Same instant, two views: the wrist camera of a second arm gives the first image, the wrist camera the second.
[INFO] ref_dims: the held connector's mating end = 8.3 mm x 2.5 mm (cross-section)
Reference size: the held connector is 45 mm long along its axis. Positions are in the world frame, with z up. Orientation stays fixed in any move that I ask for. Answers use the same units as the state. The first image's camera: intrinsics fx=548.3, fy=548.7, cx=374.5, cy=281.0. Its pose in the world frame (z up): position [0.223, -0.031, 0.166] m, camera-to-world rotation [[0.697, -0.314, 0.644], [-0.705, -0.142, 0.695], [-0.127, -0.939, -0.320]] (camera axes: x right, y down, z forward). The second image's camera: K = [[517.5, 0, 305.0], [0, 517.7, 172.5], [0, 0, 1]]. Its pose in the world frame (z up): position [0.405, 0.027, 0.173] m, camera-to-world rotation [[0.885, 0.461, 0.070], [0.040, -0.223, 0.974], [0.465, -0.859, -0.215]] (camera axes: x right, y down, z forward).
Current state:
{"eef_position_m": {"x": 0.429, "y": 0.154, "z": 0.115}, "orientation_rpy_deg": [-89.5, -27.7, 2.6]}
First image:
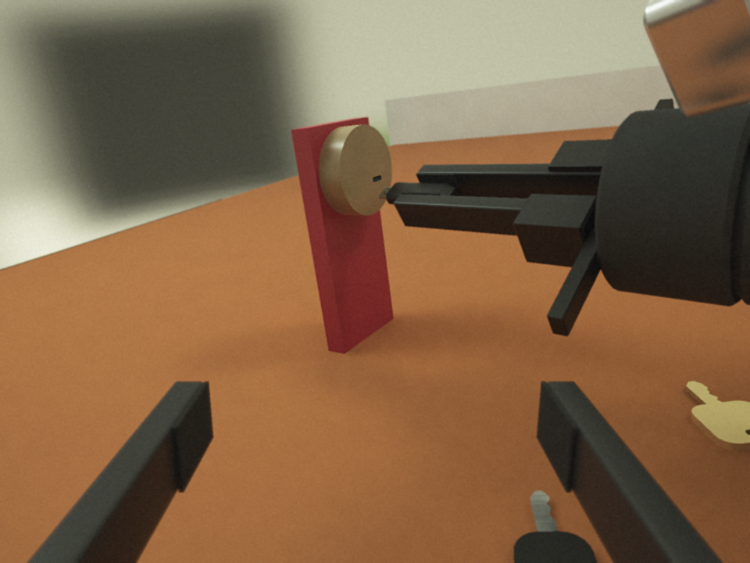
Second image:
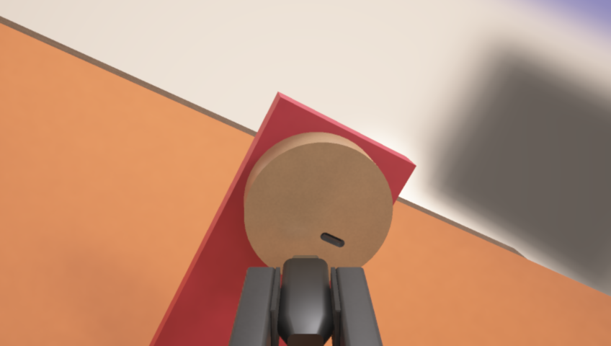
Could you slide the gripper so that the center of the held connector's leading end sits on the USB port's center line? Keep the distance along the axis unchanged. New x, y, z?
{"x": 0.437, "y": 0.155, "z": 0.121}
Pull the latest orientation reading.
[-89.5, -27.7, 2.6]
